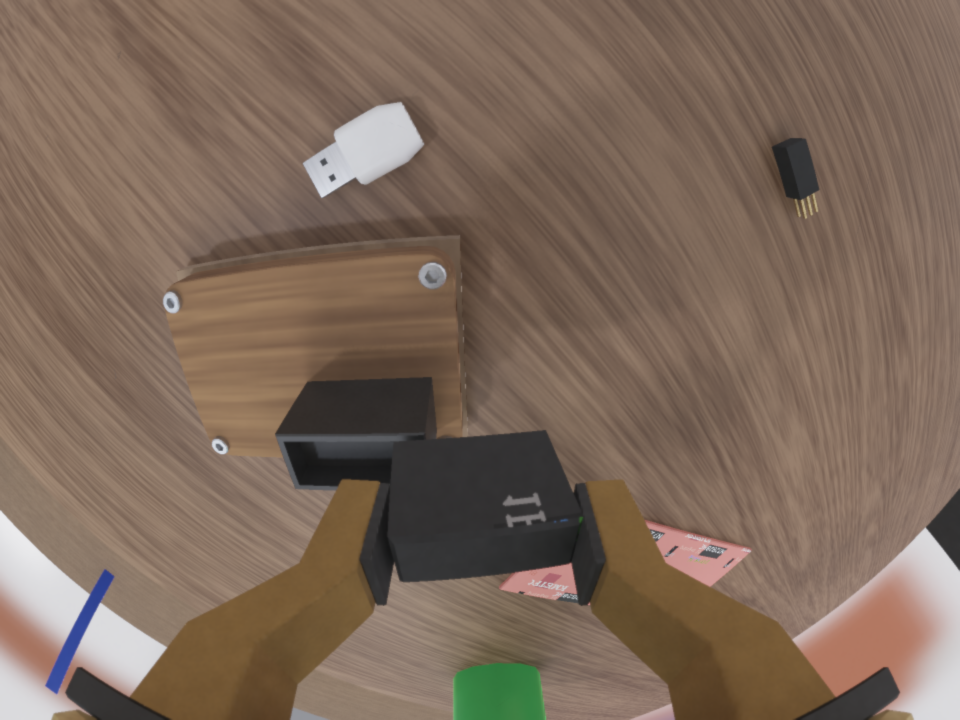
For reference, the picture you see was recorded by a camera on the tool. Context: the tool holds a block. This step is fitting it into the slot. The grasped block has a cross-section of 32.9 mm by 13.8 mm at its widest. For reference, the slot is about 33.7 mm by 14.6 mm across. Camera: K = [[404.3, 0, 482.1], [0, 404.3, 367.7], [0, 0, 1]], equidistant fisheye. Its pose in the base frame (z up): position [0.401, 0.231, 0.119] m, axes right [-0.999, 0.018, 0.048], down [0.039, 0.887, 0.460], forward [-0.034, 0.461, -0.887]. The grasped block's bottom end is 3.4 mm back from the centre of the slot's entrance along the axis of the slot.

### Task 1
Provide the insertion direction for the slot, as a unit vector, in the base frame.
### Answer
[0.00, 0.00, -1.00]

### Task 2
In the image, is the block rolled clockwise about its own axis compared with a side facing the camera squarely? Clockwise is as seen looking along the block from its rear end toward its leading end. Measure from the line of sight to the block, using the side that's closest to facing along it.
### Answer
yes

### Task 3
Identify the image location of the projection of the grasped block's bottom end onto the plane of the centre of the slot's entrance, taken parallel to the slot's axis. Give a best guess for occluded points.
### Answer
x=470, y=448

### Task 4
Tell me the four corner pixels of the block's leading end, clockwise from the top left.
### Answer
x=398, y=442, x=540, y=431, x=536, y=471, x=404, y=482

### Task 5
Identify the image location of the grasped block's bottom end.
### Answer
x=470, y=458

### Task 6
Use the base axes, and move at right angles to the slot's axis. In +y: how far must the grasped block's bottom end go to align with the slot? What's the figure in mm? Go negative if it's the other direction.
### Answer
4

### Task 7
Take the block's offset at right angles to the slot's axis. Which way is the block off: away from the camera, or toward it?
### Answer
toward

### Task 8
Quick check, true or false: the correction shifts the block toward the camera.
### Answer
False

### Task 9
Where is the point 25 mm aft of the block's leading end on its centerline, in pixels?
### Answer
x=486, y=546

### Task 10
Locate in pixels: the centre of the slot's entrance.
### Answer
x=353, y=465

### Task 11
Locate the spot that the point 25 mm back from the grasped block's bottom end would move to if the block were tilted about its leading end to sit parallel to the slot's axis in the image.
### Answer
x=474, y=547

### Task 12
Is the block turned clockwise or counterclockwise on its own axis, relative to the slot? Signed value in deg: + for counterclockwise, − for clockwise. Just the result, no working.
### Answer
-1

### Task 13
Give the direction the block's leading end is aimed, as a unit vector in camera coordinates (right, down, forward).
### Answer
[-0.13, -0.46, 0.88]

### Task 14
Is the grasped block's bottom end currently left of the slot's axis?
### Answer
no

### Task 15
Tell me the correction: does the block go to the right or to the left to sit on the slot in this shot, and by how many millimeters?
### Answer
To the left, 27 millimeters

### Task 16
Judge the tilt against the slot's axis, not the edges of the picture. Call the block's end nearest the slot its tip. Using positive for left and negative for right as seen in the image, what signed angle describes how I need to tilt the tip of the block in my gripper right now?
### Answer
-5°

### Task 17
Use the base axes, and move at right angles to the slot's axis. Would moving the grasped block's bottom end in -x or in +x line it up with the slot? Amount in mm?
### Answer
+x, 29 mm
